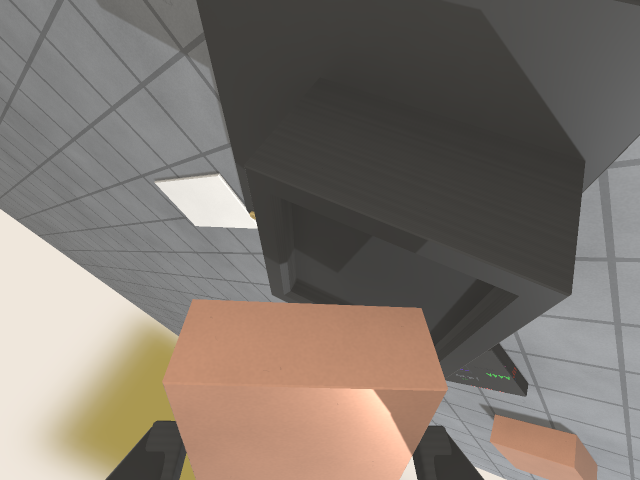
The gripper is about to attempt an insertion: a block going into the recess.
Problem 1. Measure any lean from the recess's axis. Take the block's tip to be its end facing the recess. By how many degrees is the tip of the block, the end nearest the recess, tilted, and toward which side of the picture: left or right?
23° to the left
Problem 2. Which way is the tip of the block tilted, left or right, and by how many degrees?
Left, 23 degrees
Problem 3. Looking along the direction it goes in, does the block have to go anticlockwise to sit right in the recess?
No
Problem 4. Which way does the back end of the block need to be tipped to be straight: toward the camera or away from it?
The back end needs to be tipped away from the camera.
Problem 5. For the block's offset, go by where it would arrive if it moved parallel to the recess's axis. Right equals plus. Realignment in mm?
7.1 mm
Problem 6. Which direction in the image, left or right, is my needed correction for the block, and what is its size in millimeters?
Right, 7.1 mm
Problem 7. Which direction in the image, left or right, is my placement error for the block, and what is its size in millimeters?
Left, 7.1 mm
